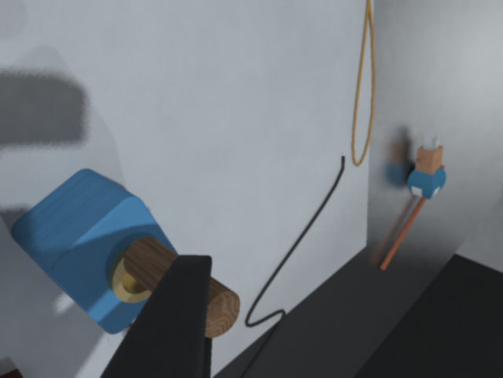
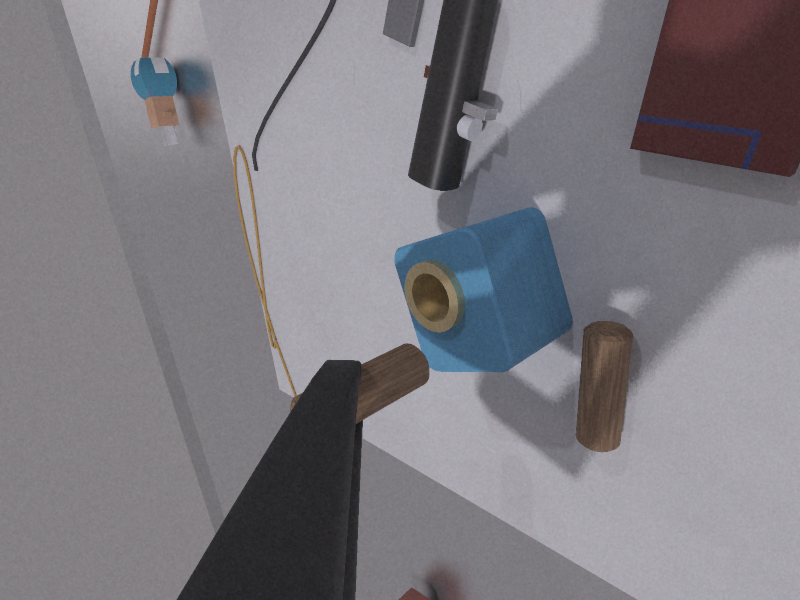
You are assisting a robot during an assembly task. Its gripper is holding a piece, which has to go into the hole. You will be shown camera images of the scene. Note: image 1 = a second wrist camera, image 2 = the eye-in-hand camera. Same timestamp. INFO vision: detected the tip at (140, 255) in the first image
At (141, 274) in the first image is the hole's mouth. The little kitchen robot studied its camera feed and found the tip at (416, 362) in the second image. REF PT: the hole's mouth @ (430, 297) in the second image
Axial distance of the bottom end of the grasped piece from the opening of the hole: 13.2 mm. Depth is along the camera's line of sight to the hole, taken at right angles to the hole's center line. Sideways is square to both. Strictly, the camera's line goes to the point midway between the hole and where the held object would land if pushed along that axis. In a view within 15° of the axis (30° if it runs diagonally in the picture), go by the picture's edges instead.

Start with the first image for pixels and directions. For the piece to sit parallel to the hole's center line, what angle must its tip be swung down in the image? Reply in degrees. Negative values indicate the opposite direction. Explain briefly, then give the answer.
Tip at (140, 255)
30 mm back along its center line: (191, 292)
If it were straight, that would be at (190, 292)
The difference has a component of 0.2 px up in the image
At about 3.2 px/mm, that's 0.2 / 3.2 = 0.1 mm
Its rear end leans asin(0.1 / 30) = 0° that way
So: 0
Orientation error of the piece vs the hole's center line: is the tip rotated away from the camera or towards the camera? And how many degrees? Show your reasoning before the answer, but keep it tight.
Tip at (140, 255)
30 mm back along its center line: (191, 292)
If it were straight, that would be at (190, 292)
The difference has a component of 0.1 px away from the camera
At about 2.03 px/mm, that's 0.1 / 2.03 = 0.0 mm
Its rear end leans asin(0.0 / 30) = 0° that way
So: 0°
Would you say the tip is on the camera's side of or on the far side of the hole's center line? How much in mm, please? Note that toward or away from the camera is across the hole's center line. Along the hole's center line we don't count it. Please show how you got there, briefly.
The first image: tip at (140, 255), hole at (141, 274)
The second image: tip at (416, 362), hole at (430, 297)
Let g be the gap along the axis, d the offset away from the first image's camera, and s the offset downward in the first image
s ≈ -5.3 mm
In the first image it looks -4.6 mm out along the axis: 0.69 g + 0.73 d + 0.01 s = -4.6
In the second image it looks 18.8 mm across the axis (down is positive): -1.0 d - 0.02 s = 18.8
Solving: g = 13.2 mm, d = -18.7 mm
So: Camera's side, 18.7 mm
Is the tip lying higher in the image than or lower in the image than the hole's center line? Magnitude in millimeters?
Higher, 5.3 mm
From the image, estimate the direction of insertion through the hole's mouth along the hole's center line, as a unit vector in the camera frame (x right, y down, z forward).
[-0.69, -0.32, 0.65]
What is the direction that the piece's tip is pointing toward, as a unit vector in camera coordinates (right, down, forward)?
[-0.69, -0.32, 0.65]
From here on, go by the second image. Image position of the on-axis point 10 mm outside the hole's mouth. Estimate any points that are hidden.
(409, 306)
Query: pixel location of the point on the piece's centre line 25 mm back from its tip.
(359, 392)
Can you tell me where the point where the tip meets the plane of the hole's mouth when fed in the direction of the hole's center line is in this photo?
(441, 349)
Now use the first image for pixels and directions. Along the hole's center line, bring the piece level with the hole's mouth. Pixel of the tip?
(121, 241)
